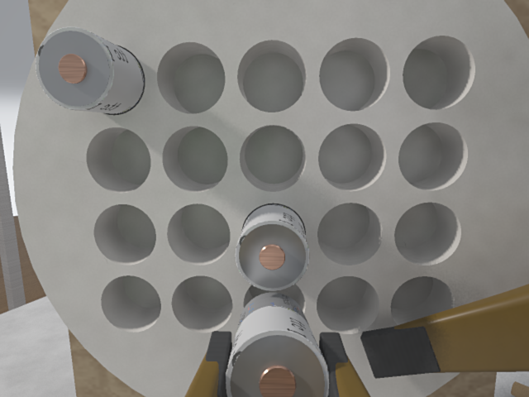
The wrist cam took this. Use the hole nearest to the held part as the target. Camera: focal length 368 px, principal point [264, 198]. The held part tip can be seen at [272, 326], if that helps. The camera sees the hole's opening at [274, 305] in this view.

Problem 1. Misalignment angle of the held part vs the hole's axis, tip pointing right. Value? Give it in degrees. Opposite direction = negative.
-2
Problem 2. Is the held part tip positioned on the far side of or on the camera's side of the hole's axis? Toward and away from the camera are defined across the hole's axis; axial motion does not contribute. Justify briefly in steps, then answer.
Tip at [272, 326], hole at [274, 305]
Gap along the axis ≈ 19.8 mm
Pushed straight in, it lands at [273, 302]
Its miss has a component of 2.5 px towards the camera
Scale that way ≈ 2.14 px/mm
Offset = 2.5 / 2.14 = 1.2 mm
Answer: Camera's side
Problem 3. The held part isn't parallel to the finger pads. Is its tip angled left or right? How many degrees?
1° left
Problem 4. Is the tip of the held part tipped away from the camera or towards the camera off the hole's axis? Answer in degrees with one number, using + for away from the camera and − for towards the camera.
14
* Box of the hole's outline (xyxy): [243, 276, 305, 333]
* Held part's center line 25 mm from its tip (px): [274, 348]
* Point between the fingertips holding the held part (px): [275, 358]
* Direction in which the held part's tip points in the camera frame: [0.00, 0.07, 1.00]
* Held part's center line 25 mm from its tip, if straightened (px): [271, 368]
